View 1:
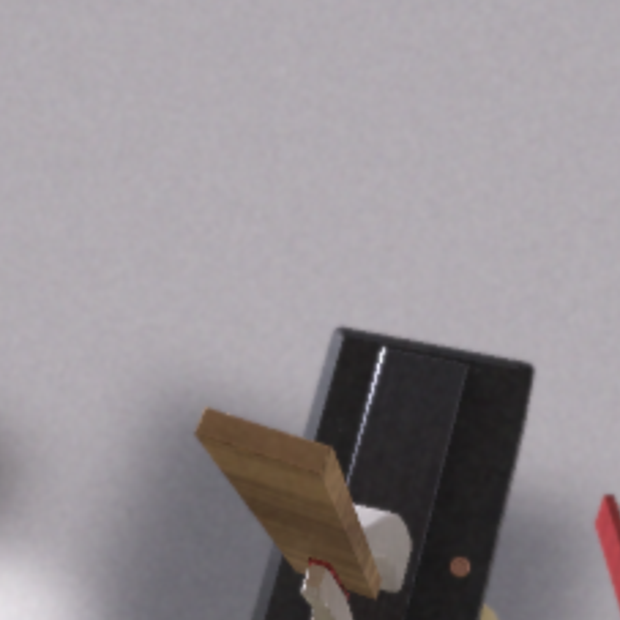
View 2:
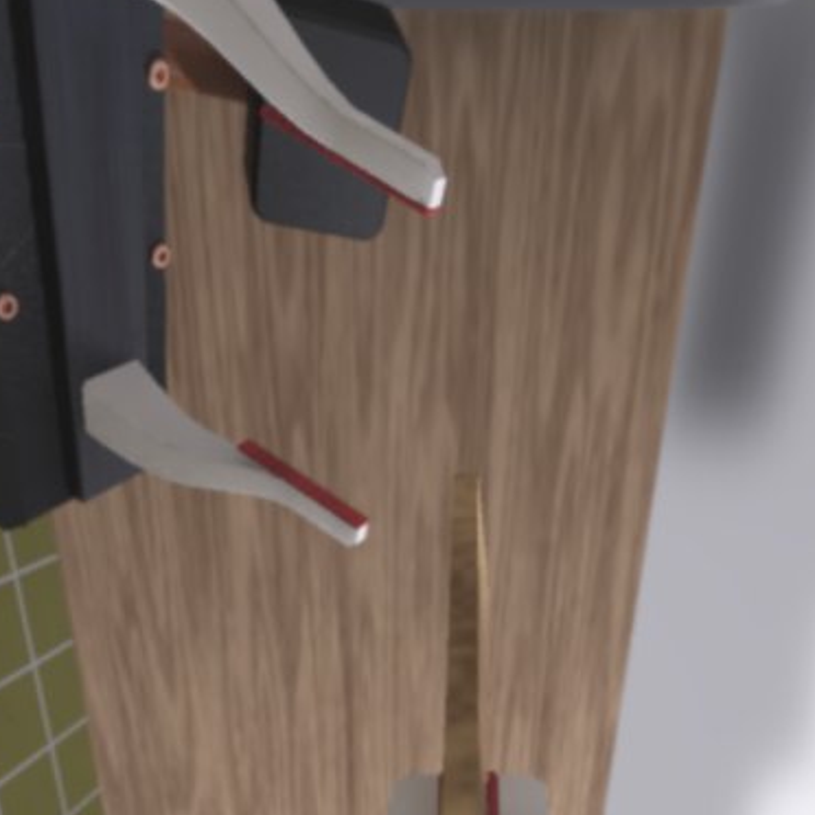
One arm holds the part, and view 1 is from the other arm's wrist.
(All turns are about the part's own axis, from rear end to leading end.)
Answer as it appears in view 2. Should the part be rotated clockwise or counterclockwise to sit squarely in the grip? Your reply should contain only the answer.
clockwise
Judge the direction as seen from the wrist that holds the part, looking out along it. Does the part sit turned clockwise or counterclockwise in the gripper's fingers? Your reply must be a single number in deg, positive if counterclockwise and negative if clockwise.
+6
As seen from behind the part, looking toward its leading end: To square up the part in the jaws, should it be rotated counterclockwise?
no
